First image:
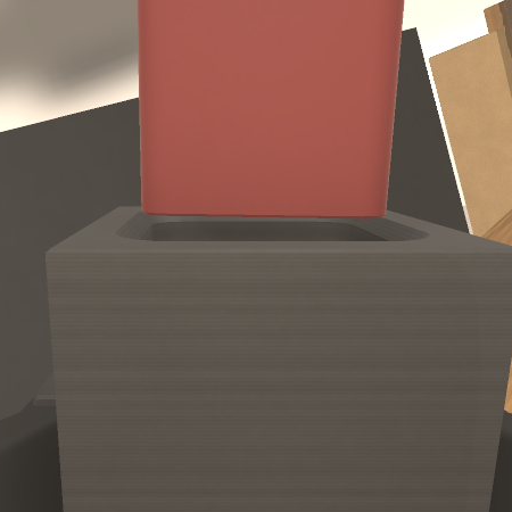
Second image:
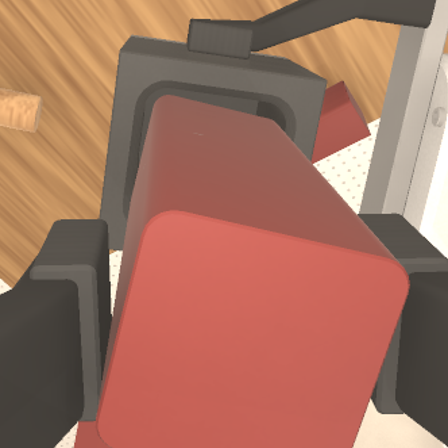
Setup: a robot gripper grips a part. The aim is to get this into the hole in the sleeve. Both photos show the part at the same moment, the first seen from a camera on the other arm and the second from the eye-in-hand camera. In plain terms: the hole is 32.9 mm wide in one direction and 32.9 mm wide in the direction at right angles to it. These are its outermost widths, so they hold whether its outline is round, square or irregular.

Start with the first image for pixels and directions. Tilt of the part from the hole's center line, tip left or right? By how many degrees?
0°
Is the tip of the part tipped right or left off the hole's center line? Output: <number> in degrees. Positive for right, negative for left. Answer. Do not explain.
0
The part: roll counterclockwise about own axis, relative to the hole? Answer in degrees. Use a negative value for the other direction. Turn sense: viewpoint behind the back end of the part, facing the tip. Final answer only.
-6
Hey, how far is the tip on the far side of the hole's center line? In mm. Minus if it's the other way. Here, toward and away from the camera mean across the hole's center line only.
1
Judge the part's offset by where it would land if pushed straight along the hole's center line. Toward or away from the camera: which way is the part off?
Away from the camera
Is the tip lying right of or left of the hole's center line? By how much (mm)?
0 mm
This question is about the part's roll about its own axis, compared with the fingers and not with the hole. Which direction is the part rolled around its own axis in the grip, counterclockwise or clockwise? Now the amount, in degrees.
clockwise, 15°
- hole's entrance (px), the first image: (260, 221)
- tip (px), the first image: (260, 206)
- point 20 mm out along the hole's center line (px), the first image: (264, 67)
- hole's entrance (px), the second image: (208, 166)
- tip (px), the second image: (204, 168)
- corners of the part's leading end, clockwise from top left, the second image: (156, 91), (283, 122), (248, 241), (127, 213)
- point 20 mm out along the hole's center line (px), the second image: (214, 193)
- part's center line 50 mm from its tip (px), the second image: (225, 256)
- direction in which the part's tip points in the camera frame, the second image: [-0.02, -0.24, 0.97]
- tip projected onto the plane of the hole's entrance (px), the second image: (203, 166)
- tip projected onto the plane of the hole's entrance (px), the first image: (259, 220)
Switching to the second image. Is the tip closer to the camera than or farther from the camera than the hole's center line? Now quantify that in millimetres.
0 mm
